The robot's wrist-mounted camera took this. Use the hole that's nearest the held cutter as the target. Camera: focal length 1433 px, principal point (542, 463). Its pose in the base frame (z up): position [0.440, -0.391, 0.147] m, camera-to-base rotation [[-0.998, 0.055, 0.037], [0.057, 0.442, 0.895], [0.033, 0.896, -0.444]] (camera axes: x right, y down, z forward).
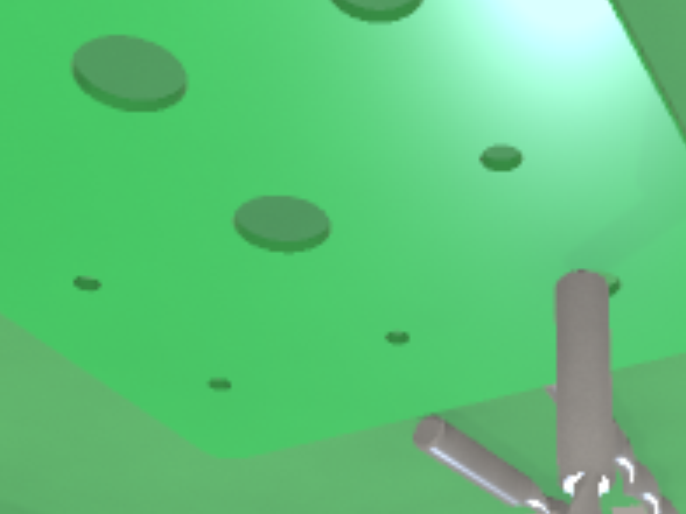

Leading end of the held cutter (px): (581, 283)
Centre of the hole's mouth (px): (594, 286)
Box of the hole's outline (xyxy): [568, 271, 620, 300]
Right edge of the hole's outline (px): (620, 284)
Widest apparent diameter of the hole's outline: 53 px
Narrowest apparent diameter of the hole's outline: 29 px
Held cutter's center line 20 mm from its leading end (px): (584, 389)
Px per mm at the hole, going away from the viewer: 3.5
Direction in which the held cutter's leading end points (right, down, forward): [0.00, -0.85, 0.53]
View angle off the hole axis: 57°
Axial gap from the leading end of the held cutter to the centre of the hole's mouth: 3.3 mm
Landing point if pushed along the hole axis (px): (580, 265)
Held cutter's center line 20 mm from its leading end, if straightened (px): (587, 396)
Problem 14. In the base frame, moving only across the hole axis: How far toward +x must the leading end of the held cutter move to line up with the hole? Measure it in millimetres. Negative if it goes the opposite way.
-2.0
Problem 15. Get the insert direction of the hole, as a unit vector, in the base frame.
[0.00, 0.00, -1.00]
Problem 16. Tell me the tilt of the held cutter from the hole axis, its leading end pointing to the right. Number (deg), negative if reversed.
+1
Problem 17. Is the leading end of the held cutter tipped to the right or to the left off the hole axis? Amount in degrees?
1° right
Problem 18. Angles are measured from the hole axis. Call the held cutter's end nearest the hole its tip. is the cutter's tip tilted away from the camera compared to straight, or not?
yes
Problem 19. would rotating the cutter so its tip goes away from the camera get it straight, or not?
no
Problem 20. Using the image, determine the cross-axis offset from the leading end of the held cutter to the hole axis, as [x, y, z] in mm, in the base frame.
[-2.0, 6.0, 0.0]
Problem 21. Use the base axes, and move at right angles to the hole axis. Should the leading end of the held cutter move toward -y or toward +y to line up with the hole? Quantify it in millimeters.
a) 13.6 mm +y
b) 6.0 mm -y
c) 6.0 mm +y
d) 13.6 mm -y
c
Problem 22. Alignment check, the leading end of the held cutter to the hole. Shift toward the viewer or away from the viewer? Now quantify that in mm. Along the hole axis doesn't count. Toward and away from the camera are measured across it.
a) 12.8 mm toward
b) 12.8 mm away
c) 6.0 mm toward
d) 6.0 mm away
d
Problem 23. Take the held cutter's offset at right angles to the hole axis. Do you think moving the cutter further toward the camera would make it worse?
Yes
